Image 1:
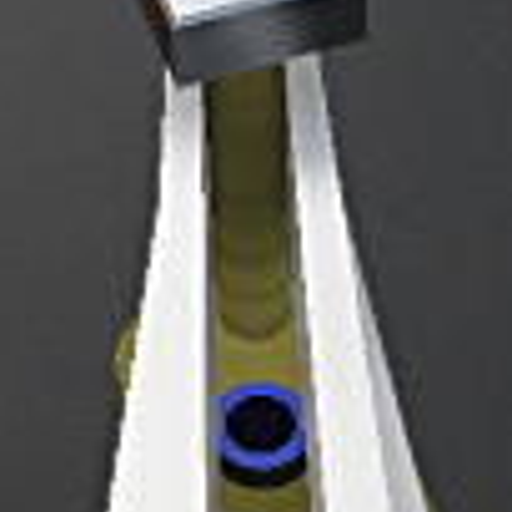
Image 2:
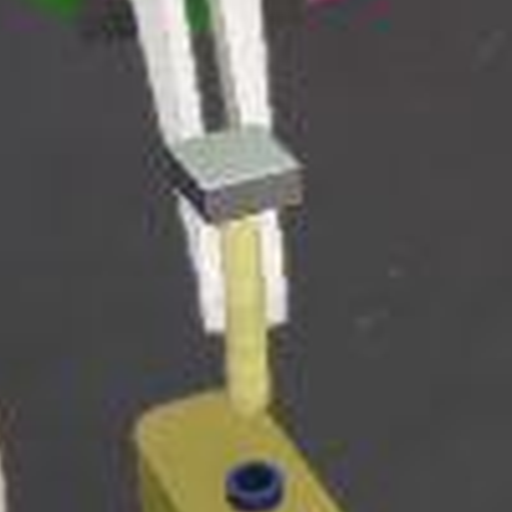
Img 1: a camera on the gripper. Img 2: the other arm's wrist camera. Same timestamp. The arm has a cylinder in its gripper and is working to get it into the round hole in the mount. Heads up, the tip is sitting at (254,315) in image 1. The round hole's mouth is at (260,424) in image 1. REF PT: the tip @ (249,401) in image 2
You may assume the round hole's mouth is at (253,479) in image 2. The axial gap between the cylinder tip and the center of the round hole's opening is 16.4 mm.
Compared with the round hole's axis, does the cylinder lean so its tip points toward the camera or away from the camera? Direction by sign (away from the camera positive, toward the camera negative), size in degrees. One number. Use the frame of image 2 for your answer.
0

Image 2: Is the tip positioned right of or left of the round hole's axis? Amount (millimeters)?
0.0 mm
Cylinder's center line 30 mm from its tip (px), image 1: (243,79)
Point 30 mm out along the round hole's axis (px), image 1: (249,215)
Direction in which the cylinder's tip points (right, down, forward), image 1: [0.11, 0.72, 0.69]
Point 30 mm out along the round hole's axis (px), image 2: (244,331)
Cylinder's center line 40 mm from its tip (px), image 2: (234,183)
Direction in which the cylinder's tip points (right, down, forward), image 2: [0.03, 0.81, 0.59]
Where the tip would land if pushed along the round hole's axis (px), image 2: (254,479)
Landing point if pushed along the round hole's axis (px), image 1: (260,424)
